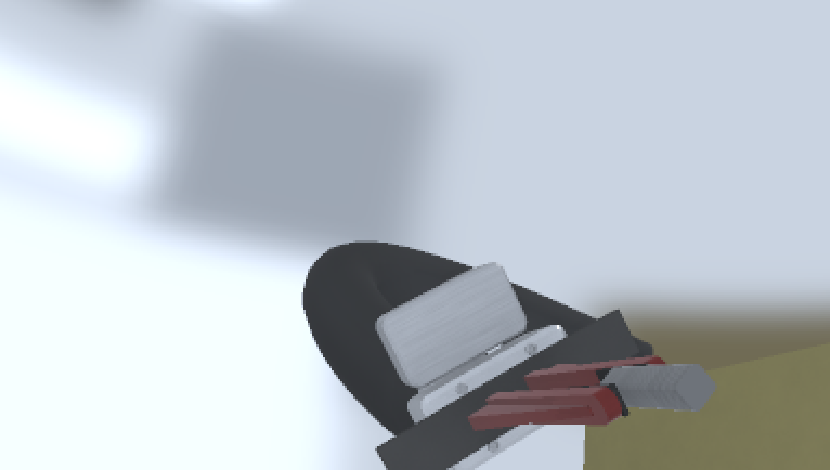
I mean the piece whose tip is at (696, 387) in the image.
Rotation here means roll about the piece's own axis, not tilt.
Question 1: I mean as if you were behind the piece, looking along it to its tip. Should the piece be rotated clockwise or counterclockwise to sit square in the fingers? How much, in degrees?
19 degrees counterclockwise
